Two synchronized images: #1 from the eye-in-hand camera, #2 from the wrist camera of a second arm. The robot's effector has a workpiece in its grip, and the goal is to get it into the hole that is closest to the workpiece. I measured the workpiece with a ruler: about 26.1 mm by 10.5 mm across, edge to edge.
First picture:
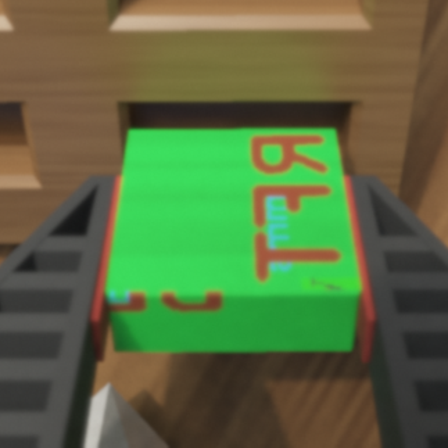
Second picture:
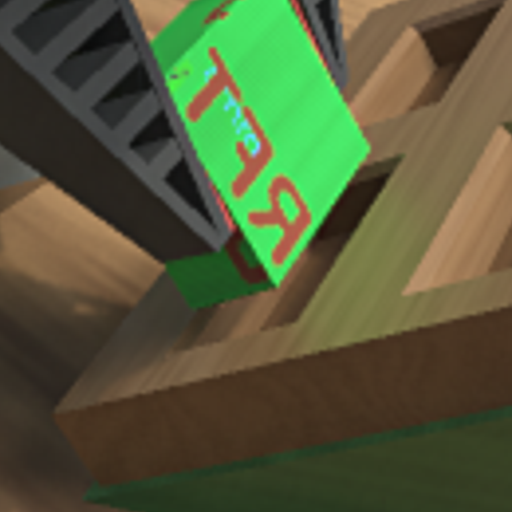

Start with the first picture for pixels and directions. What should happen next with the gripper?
It's lined up and straight, so guide it straight in.
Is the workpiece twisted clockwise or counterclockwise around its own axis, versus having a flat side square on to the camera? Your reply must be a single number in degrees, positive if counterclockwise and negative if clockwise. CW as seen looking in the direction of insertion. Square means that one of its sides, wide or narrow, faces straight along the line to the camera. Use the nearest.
-0.4
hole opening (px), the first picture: (239,145)
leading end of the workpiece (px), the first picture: (232,157)
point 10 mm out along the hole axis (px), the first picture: (241,207)
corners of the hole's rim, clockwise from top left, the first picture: (126,108), (353,107), (346,181), (133,181)
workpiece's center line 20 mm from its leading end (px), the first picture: (233,299)
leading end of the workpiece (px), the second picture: (285,228)
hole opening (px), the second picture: (291,249)
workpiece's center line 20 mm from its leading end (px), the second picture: (188,62)
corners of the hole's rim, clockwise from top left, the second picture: (291,192), (394,160), (290,318), (179,346)
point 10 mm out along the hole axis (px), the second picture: (244,168)
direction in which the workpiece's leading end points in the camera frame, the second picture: [0.45, 0.80, 0.39]
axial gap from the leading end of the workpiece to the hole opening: 2.0 mm
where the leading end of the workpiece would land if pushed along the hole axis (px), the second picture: (294,243)
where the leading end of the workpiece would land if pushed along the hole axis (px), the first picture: (232,146)
